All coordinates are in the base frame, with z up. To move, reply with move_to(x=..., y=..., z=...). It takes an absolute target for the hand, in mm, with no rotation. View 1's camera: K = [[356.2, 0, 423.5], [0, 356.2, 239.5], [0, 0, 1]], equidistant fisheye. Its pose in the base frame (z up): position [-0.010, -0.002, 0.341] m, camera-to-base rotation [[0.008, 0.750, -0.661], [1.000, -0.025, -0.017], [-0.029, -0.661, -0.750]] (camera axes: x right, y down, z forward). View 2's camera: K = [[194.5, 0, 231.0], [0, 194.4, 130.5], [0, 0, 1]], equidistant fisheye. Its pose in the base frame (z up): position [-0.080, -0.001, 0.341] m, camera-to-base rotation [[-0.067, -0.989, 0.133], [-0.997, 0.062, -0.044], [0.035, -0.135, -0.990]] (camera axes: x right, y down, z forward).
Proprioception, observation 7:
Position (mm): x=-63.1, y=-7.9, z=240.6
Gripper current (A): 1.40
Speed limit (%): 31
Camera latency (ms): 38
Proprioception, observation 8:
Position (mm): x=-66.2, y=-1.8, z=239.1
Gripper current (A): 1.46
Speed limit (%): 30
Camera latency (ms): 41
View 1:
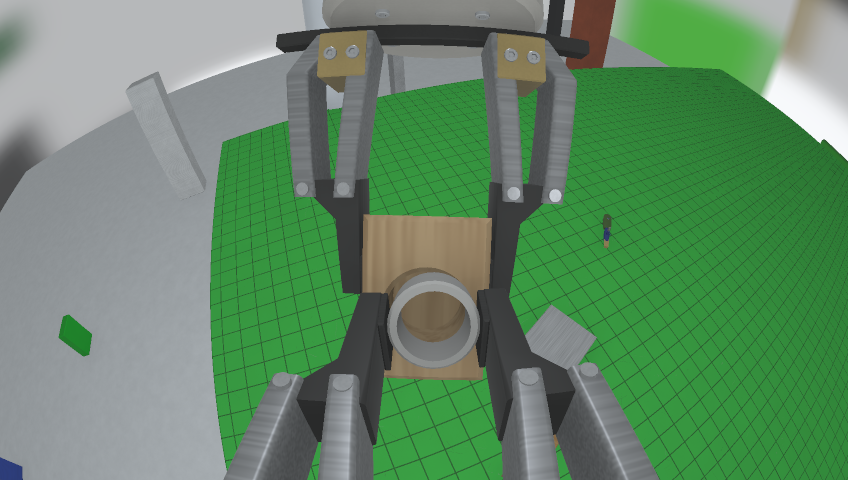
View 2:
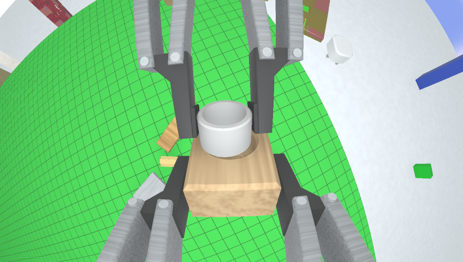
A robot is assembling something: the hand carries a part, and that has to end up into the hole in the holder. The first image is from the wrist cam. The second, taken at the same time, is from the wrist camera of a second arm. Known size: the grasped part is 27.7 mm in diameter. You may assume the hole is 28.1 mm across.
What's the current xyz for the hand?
x=-66.2, y=-1.8, z=239.1
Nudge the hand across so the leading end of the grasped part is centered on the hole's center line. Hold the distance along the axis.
move_to(x=-66.1, y=-4.2, z=239.0)
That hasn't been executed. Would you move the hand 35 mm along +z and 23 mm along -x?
move_to(x=-89.2, y=-1.8, z=274.1)
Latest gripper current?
1.46 A
